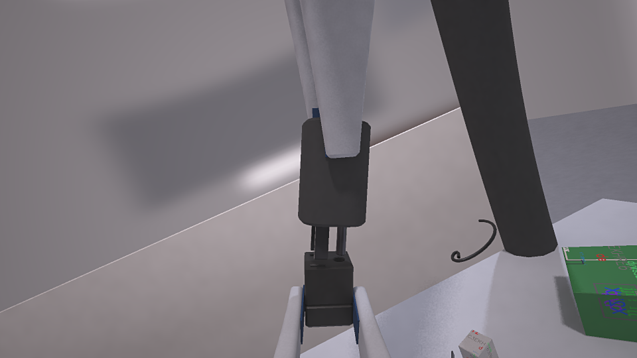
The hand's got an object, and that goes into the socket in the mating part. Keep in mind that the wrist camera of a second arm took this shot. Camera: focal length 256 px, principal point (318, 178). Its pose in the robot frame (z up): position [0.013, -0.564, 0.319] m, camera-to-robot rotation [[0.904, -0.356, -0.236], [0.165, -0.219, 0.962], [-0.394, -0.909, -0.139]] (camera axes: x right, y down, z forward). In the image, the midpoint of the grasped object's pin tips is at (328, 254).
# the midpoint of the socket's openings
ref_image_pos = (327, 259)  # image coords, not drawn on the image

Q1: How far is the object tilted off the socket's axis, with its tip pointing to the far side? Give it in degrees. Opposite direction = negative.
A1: -5.0

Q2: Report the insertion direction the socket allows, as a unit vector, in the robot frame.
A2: [-0.37, -0.10, -0.92]

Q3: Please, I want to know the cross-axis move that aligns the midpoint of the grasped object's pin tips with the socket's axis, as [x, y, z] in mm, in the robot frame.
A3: [-1.4, 4.2, 0.1]

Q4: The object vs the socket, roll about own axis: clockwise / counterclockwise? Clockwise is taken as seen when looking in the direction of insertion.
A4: counterclockwise

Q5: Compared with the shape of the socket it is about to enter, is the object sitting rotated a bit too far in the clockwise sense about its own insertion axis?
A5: No

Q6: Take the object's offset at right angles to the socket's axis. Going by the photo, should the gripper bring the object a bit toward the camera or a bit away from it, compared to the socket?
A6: A bit away from the camera, 4 mm.
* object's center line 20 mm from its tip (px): (331, 213)
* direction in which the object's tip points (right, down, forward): [-0.05, 1.00, 0.03]
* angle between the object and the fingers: 11.0°
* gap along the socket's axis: 5 mm
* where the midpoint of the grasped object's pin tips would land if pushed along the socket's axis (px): (328, 263)
